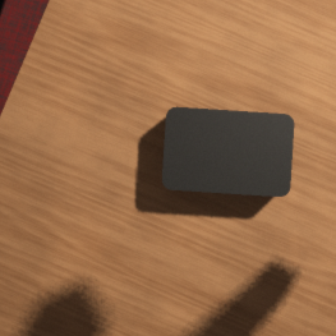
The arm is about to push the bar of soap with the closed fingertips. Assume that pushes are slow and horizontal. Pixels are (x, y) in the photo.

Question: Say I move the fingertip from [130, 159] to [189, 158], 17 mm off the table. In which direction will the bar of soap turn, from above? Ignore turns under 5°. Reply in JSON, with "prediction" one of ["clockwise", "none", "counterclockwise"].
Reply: {"prediction": "none"}
